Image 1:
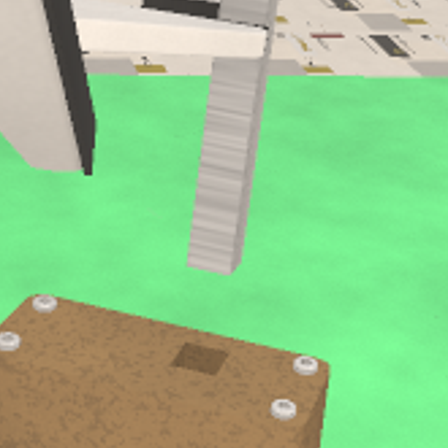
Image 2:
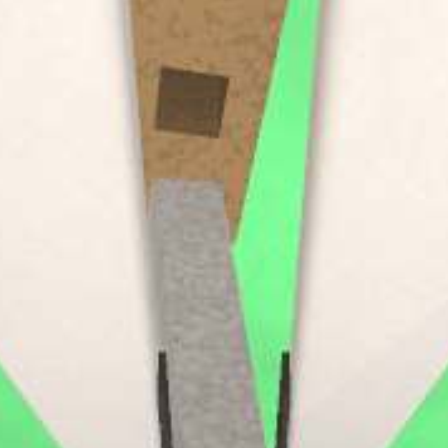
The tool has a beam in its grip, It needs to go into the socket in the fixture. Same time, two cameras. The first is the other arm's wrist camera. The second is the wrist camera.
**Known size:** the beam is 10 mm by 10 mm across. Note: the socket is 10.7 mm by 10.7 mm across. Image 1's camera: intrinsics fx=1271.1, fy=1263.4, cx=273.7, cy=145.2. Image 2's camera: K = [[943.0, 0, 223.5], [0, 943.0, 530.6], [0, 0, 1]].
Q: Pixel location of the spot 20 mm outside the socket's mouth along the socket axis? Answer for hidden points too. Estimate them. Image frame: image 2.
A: [188, 182]
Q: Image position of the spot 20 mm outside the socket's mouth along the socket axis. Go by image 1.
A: [207, 280]
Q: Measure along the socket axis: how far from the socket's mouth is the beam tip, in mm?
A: 24.9 mm
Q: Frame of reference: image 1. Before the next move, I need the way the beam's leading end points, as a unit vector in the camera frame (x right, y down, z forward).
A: [-0.14, 0.95, 0.27]
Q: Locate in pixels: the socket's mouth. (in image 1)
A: [200, 358]
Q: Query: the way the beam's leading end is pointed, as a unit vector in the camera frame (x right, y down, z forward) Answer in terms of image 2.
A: [-0.11, -0.84, 0.54]
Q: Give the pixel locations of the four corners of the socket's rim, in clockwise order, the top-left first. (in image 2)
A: [161, 66], [229, 77], [218, 139], [153, 129]
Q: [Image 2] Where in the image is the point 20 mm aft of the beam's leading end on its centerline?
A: [196, 308]
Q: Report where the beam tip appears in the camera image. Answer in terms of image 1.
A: [214, 263]
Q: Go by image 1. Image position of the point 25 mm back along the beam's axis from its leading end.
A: [228, 155]
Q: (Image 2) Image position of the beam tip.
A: [183, 210]
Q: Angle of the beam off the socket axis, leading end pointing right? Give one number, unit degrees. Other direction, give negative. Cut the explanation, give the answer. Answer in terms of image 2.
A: -6.3
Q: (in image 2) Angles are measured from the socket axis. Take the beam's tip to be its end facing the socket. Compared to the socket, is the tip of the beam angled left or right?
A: Left.
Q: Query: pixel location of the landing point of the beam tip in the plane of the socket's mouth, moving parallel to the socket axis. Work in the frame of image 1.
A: [205, 361]
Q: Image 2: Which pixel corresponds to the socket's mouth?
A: [190, 103]
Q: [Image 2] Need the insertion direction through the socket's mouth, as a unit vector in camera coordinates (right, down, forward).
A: [0.00, -0.83, 0.56]
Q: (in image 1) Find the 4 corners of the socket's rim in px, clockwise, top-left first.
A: [186, 342], [230, 352], [215, 375], [169, 364]
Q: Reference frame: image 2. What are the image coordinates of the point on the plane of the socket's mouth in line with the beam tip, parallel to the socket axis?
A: [186, 111]
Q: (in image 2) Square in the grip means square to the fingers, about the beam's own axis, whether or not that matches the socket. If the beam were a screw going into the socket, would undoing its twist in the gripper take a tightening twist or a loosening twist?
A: It would take a loosening twist of 8.4 degrees.
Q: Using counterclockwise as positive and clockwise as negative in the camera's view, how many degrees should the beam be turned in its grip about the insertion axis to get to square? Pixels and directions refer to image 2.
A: +8.4°
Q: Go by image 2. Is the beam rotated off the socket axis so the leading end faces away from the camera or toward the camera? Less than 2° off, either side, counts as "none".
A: none
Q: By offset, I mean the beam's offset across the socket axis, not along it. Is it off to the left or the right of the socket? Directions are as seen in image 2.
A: left
